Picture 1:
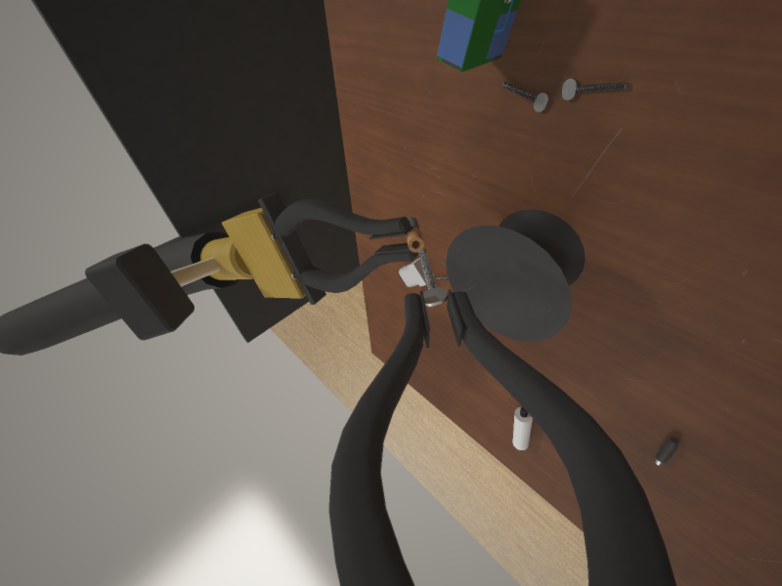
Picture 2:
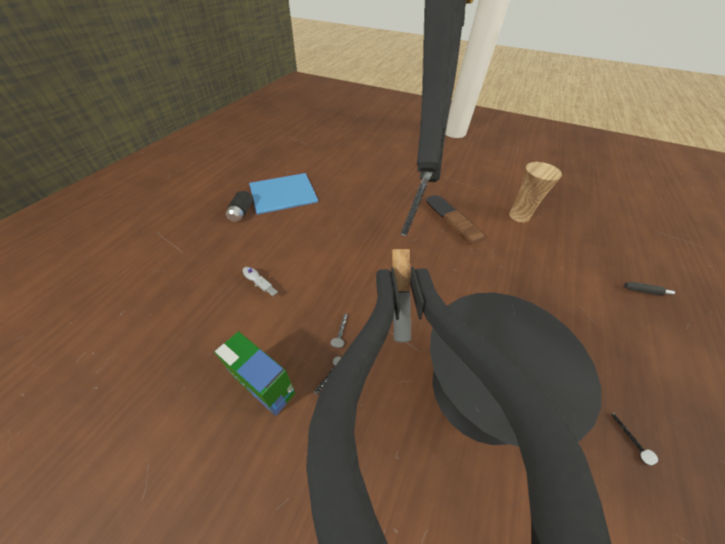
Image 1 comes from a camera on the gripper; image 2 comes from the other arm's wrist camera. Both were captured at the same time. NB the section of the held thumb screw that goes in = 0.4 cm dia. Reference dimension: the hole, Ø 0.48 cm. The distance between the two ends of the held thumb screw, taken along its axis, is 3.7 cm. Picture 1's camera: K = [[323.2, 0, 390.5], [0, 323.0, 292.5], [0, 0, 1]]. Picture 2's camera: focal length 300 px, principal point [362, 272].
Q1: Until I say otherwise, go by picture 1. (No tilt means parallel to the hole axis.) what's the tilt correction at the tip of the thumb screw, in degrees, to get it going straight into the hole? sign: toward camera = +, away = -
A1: -23°
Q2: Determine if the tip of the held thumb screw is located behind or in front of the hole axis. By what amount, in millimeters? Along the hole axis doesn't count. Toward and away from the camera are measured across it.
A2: Behind, 2 mm
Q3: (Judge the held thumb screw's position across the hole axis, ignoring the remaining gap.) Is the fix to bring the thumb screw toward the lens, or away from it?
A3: Toward the lens, 2 mm.
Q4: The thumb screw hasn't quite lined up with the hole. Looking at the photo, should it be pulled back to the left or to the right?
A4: It should be pulled back to the left.
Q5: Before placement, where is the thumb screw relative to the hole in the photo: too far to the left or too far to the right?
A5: It's too far to the right.
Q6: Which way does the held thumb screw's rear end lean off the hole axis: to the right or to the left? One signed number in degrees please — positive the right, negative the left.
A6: +1
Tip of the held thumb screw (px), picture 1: [422, 250]
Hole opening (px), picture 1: [416, 244]
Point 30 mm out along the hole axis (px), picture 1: [420, 265]
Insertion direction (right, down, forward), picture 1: [0.00, -0.45, 0.89]
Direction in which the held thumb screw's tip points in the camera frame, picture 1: [-0.12, -0.75, 0.65]
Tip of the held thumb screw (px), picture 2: [403, 235]
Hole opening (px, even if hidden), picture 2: [400, 249]
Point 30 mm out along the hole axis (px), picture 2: [399, 190]
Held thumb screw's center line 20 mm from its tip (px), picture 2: [417, 199]
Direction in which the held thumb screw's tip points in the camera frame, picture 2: [-0.37, 0.93, 0.02]
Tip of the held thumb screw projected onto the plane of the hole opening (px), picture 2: [403, 249]
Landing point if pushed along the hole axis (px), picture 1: [421, 246]
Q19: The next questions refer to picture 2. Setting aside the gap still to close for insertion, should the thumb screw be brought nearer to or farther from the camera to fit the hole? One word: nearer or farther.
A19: nearer
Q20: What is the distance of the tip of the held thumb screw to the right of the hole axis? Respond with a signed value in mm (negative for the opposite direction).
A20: +1
